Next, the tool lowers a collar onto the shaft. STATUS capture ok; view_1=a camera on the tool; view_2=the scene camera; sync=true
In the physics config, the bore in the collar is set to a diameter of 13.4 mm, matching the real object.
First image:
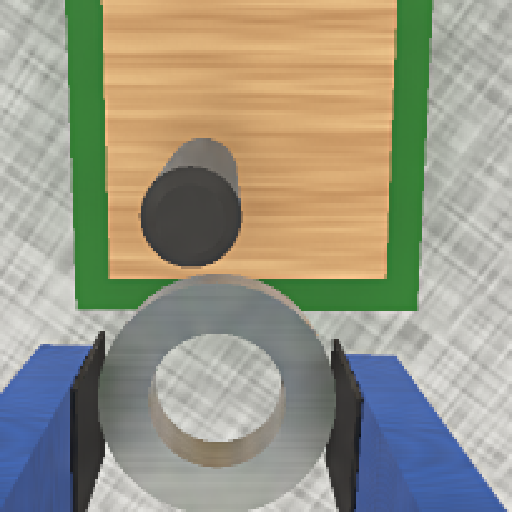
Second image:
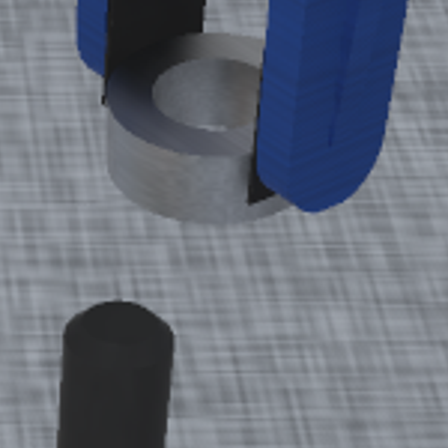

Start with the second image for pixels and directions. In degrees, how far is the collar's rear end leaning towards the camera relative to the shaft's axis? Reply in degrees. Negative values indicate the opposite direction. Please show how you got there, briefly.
If it were straight, the collar would be seen about 59° from end-on
It's seen about 55° from end-on
Its rear end leans 59 - 55 = 4° closer to the camera, so its leading end points farther from the camera
Answer: 4
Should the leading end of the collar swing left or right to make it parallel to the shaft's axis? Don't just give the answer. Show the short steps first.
Leading end at (213,162)
10 mm back along its center line: (215,83)
If it were straight, that would be at (221,80)
The difference has a component of 5.7 px left
At about 9.5 px/mm, that's 5.7 / 9.5 = 0.6 mm
Its rear end leans asin(0.6 / 10) = 3° that way, so its leading end points right
Answer: Left
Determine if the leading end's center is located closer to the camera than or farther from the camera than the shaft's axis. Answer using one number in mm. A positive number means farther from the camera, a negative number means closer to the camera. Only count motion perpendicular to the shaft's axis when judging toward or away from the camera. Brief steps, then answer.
Leading end at (213,162), shaft at (120,322)
Gap along the axis ≈ 12.6 mm
Pushed straight on, it lands at (204,260)
Its miss has a component of 68.4 px farther from the camera
Scale that way ≈ 5.16 px/mm
Offset = 68.4 / 5.16 = 13.3 mm
Answer: 13.3
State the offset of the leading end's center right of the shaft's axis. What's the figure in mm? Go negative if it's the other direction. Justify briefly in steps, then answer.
Leading end at (213,162), shaft at (120,322)
Gap along the axis ≈ 12.6 mm
Pushed straight on, it lands at (204,260)
Its miss has a component of 78.2 px right
Scale that way ≈ 9.21 px/mm
Offset = 78.2 / 9.21 = 8.5 mm
Answer: 8.5
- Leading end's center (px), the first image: (218,380)
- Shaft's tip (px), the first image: (190,219)
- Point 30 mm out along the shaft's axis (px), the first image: (176,271)
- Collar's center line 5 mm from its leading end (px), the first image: (217,392)
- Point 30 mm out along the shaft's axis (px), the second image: (139,75)
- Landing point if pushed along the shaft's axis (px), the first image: (219,348)
